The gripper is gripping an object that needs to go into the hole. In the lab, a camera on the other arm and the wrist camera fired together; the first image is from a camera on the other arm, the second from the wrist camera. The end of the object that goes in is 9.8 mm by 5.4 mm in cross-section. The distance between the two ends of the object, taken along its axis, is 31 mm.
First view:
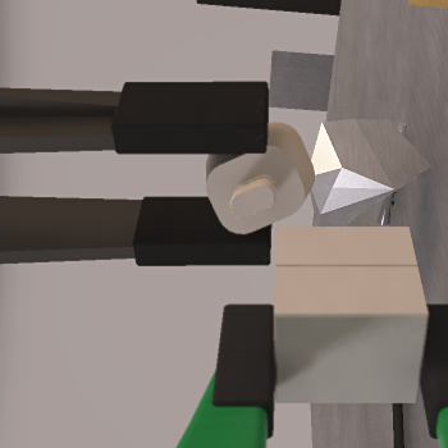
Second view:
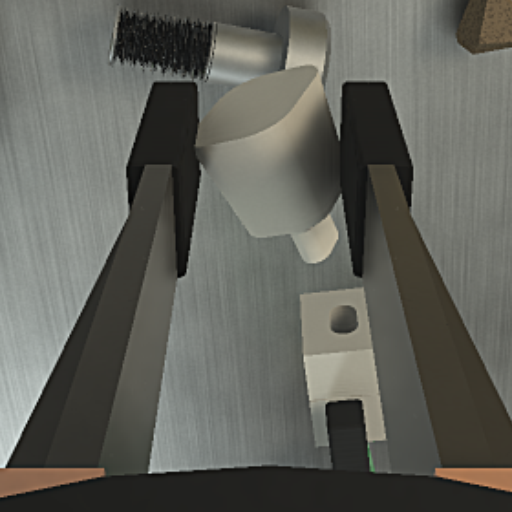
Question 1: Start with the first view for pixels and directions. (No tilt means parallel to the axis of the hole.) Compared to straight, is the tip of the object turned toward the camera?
Yes
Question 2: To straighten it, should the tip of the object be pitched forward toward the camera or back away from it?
The tip should be pitched back away from the camera.
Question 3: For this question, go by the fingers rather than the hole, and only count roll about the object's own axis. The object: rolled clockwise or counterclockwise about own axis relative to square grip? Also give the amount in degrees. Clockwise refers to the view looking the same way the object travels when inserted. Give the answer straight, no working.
Clockwise, 24 degrees
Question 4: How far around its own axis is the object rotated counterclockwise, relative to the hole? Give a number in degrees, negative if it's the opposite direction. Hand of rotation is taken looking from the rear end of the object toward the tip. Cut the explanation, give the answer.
-24
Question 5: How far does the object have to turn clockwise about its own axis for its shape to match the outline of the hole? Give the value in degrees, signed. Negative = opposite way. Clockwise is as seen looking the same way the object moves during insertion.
-24
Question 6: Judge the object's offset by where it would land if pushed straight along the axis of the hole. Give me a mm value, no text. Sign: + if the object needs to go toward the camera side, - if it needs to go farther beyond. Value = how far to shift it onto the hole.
2.7
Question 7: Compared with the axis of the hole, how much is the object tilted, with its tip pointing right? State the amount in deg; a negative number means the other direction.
-1
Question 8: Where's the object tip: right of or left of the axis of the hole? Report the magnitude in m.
Left, 0.0169 m
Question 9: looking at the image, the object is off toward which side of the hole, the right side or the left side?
the left side
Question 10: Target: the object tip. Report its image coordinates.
(252, 201)
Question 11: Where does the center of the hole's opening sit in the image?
(341, 270)
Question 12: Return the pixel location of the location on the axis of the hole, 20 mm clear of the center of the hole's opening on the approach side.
(336, 211)
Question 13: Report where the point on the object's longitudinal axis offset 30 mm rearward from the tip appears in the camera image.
(260, 172)
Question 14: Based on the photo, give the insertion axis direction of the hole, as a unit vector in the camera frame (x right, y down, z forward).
[0.00, 0.57, -0.82]
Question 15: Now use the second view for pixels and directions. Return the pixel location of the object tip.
(321, 247)
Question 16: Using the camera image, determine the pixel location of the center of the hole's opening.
(343, 319)
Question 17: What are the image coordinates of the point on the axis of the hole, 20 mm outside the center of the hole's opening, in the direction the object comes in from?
(334, 237)
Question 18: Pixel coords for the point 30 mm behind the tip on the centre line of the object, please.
(254, 107)
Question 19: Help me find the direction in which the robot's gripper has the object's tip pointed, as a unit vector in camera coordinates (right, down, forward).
[0.40, 0.83, 0.38]
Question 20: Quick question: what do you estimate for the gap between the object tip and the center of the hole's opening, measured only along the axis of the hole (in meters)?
0.0280 m
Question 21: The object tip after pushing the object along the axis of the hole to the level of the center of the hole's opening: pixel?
(336, 371)
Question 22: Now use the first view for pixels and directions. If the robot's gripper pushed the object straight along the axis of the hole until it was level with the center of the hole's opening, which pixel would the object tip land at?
(245, 281)
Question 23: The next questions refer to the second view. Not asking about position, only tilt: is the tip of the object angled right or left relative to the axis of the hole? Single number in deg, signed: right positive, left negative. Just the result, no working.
16
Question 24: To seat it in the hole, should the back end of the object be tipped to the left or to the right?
right
